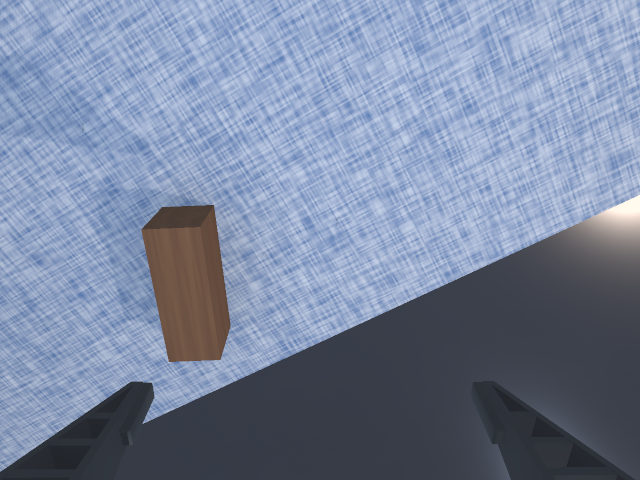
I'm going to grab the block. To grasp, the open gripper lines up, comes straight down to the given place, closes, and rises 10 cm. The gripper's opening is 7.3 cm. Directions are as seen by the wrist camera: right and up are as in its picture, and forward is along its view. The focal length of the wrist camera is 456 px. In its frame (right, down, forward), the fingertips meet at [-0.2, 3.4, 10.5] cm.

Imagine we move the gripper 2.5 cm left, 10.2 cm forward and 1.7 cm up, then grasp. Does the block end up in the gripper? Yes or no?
No

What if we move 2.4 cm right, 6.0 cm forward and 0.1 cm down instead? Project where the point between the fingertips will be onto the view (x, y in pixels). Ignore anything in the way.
[383, 337]

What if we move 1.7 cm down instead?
[313, 460]

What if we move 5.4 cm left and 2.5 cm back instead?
[3, 435]

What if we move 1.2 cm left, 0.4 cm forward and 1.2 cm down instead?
[263, 434]

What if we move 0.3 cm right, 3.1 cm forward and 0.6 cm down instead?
[325, 374]
